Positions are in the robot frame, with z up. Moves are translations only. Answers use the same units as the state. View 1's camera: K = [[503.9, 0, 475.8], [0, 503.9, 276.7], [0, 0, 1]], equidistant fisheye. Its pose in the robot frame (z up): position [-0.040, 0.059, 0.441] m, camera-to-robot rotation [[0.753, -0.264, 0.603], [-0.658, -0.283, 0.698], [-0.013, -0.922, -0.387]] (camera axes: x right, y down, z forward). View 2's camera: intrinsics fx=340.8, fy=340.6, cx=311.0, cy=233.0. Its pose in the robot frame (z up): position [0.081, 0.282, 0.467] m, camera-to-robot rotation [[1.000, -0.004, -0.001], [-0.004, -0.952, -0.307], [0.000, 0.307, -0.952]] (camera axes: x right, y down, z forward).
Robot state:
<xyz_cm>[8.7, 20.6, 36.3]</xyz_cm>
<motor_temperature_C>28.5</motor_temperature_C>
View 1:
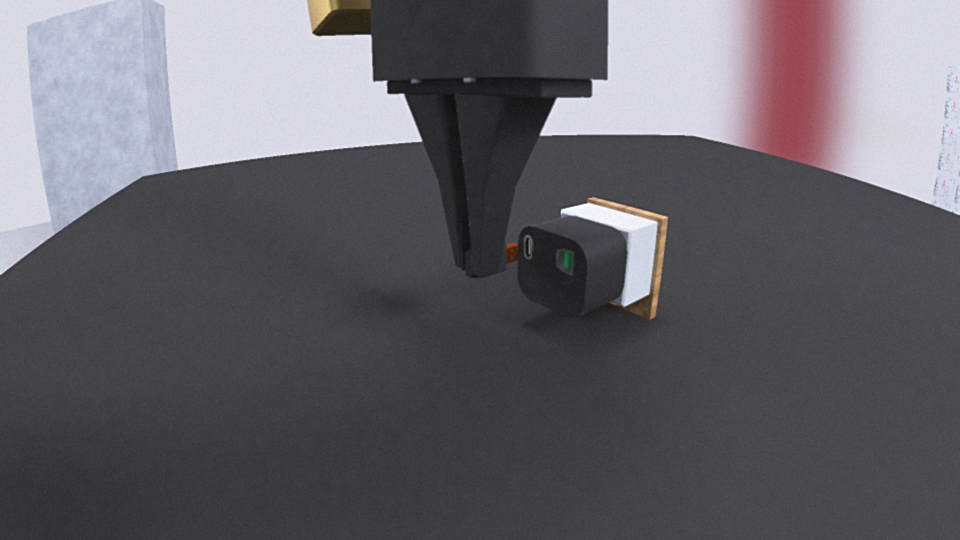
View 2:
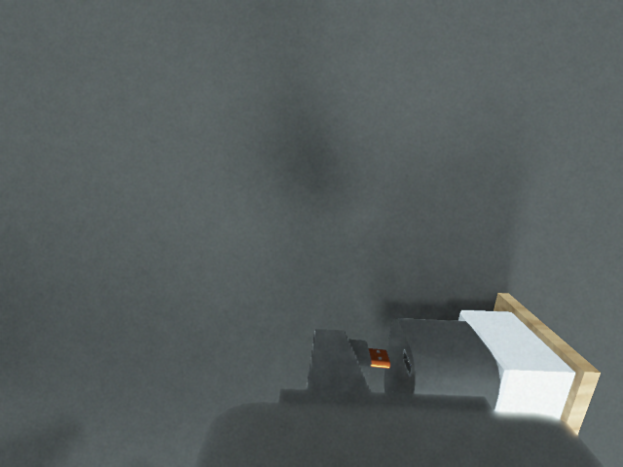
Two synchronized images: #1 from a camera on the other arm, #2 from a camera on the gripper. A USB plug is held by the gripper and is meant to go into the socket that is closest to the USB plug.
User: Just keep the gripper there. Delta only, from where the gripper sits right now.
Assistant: [0.0, 0.0, 0.0]
